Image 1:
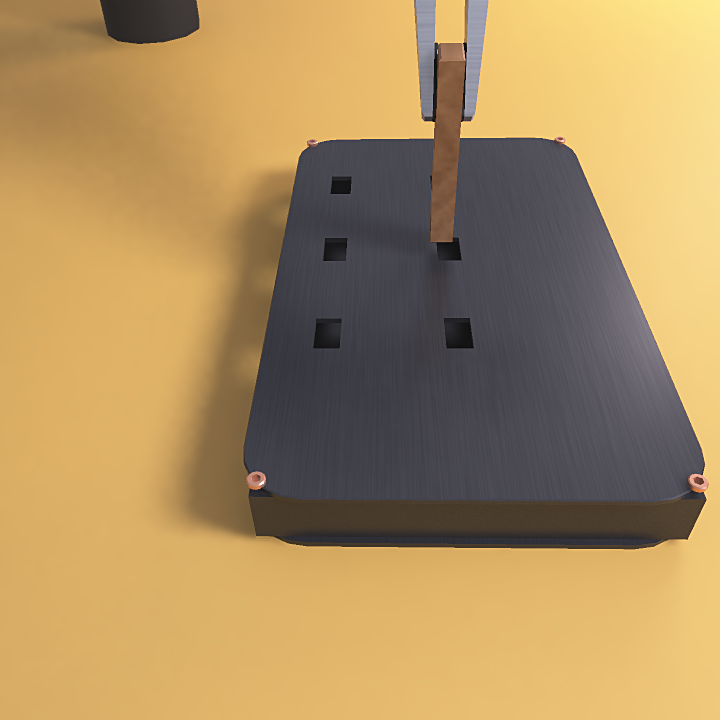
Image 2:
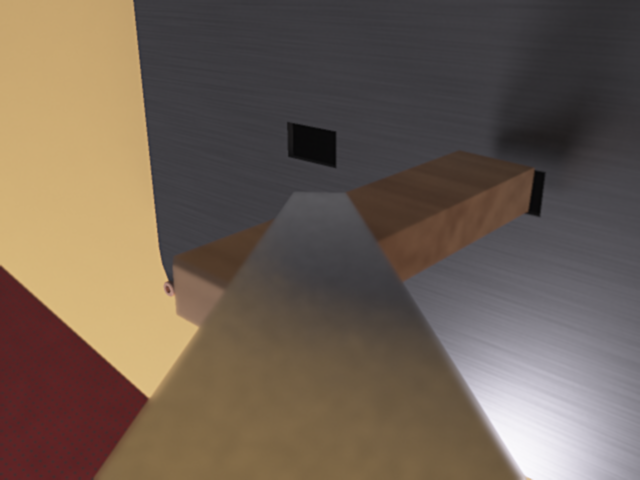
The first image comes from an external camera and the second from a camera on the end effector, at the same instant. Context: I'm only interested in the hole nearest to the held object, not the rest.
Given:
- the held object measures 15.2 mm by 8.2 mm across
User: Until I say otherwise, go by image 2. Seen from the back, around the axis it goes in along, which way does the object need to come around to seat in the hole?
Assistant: Counterclockwise
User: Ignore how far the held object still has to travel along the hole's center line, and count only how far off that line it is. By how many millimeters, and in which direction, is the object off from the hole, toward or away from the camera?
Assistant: 2.8 mm toward the camera
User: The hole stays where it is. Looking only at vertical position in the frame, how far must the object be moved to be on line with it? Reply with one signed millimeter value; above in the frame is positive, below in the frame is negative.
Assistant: -2.1 mm
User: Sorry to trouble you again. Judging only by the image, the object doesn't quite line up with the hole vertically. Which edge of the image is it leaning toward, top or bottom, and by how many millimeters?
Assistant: Top, 2.1 mm
